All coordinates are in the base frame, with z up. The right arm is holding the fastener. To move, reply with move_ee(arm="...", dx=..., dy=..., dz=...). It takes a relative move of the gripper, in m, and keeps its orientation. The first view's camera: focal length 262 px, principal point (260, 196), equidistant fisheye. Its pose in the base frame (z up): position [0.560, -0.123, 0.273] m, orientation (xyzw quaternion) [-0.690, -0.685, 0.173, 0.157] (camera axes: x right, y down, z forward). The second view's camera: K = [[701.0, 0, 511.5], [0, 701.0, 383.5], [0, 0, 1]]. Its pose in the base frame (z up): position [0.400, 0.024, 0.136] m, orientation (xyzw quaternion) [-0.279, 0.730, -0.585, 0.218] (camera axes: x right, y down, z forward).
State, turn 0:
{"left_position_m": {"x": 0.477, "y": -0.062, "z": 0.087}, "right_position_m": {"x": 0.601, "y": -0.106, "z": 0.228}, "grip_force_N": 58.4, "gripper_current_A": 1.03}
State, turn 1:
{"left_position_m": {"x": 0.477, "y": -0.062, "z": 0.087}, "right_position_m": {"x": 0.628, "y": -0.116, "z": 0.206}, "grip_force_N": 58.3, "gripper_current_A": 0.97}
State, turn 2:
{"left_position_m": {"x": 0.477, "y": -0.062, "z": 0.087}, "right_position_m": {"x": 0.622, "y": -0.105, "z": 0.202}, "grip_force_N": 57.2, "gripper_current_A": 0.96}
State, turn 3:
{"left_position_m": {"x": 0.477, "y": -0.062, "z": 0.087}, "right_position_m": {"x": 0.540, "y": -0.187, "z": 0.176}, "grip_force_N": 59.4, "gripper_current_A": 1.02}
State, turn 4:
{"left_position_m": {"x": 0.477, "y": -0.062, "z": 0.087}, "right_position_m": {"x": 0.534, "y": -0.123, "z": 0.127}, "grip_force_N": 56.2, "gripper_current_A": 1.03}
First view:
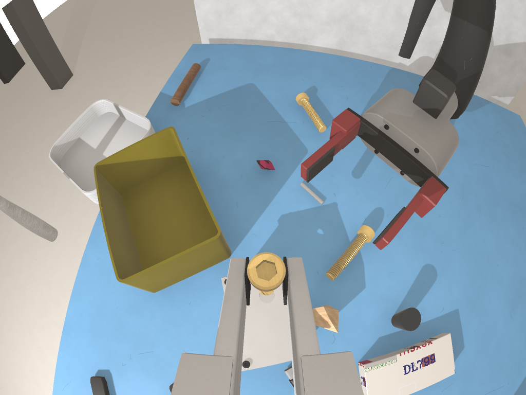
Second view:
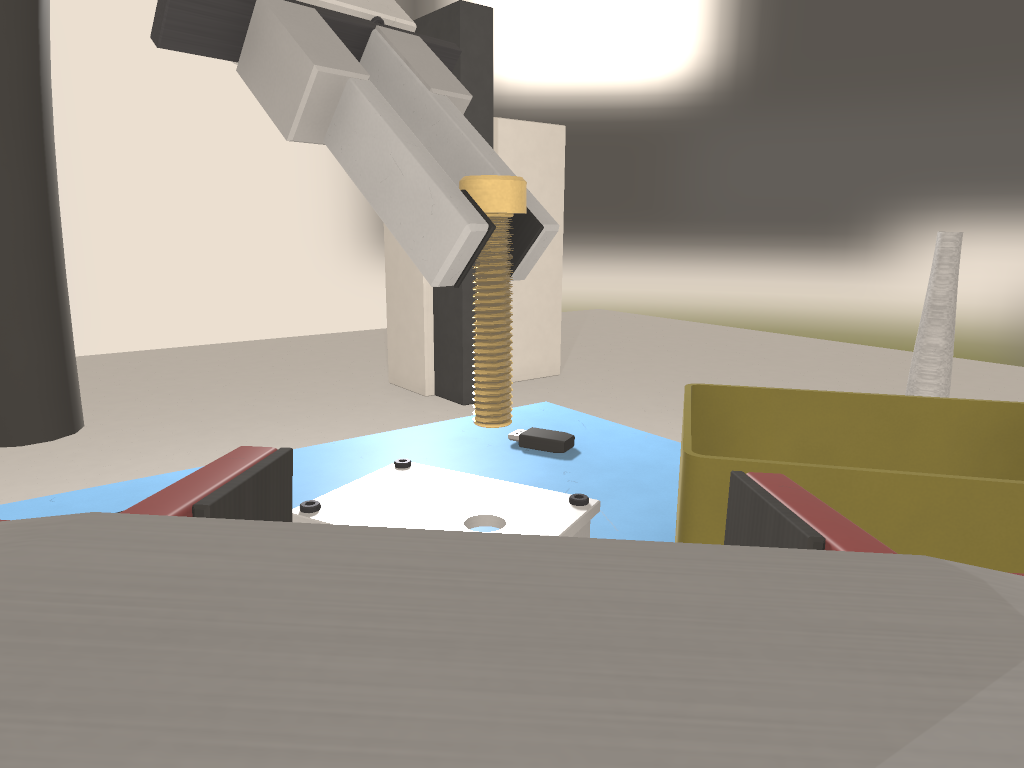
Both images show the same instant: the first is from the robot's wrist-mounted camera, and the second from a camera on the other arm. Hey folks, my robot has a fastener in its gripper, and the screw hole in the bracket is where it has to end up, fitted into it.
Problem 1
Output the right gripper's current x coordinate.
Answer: 0.534 m
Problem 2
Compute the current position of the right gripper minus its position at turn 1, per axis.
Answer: {"x": -0.094, "y": -0.007, "z": -0.079}
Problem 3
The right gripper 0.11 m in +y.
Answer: move_ee(arm="right", dx=0.000, dy=0.110, dz=0.000)
